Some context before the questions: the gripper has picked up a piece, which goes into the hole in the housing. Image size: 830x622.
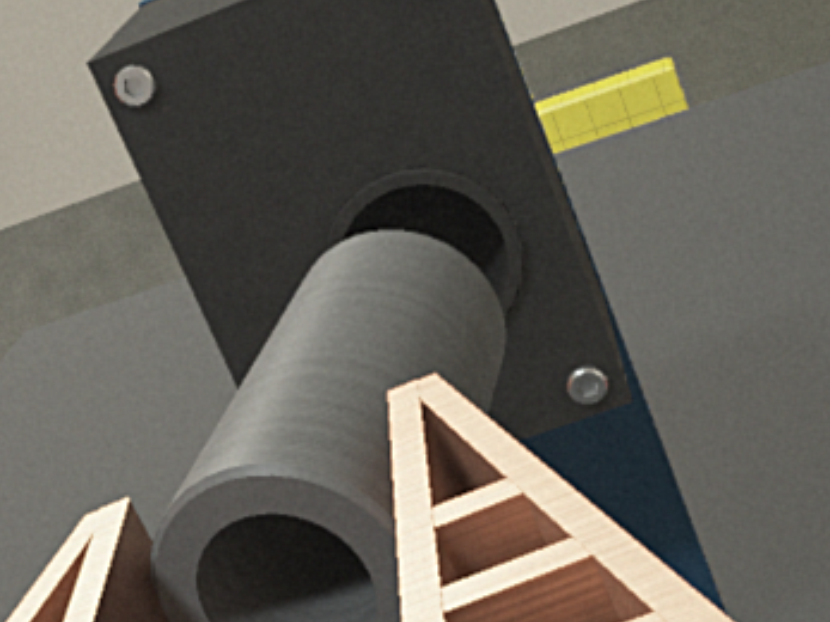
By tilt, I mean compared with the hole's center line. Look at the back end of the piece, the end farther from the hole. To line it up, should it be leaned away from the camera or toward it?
Toward it
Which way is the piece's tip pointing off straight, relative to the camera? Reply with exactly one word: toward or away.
toward
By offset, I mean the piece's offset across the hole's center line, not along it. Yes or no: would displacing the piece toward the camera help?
No
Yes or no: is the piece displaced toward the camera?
Yes
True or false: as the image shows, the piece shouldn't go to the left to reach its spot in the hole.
True
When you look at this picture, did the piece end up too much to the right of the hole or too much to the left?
left
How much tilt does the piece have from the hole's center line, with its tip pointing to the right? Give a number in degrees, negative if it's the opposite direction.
9
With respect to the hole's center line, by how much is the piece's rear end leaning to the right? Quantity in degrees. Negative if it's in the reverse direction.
-9
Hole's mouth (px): [423, 265]
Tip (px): [398, 330]
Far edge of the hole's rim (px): [419, 344]
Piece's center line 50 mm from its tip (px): [294, 574]
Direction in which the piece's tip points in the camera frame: [0.22, -0.39, 0.90]
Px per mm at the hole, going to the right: 6.8
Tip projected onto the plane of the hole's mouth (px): [406, 201]
